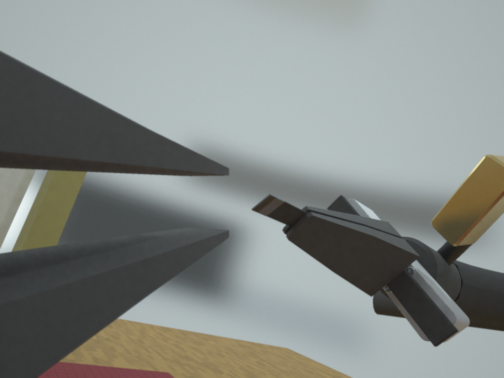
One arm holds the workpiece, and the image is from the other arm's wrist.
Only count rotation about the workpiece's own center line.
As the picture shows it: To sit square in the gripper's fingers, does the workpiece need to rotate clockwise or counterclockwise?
Counterclockwise
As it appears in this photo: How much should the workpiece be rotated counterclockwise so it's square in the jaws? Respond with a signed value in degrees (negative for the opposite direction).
9
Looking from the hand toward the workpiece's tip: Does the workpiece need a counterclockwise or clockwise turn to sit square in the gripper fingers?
Clockwise
